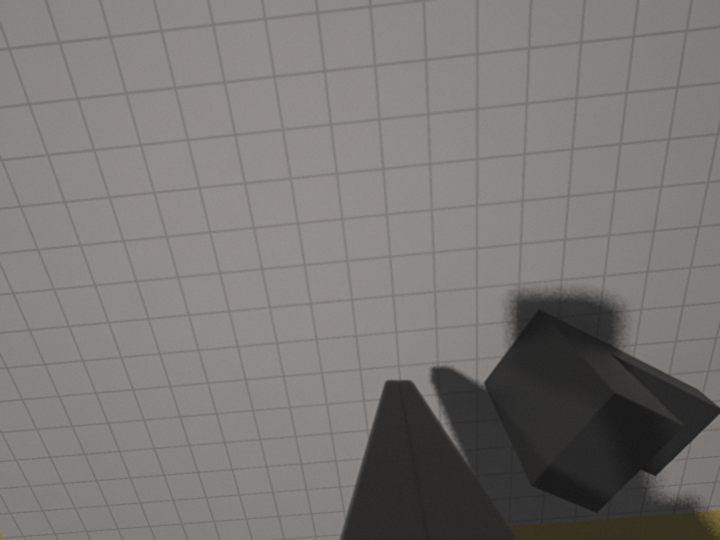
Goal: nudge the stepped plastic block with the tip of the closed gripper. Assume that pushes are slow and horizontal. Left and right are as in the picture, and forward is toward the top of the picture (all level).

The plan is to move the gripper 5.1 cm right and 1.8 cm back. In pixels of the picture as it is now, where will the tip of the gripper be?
(573, 439)

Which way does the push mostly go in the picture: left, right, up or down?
right

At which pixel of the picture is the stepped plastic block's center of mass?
(589, 403)

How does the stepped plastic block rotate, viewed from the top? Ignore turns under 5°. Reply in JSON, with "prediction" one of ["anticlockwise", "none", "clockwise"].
{"prediction": "none"}
